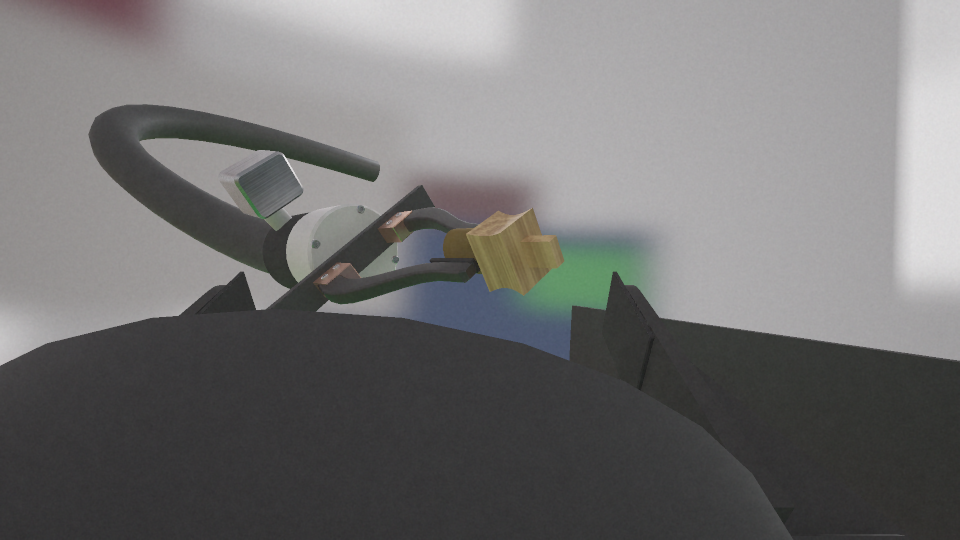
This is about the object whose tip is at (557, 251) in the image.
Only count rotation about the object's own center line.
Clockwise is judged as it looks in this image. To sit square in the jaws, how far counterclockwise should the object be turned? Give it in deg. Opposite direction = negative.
8

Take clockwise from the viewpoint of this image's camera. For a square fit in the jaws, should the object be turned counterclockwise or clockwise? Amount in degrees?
Counterclockwise, 8°

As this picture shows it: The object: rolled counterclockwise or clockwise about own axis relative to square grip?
Clockwise
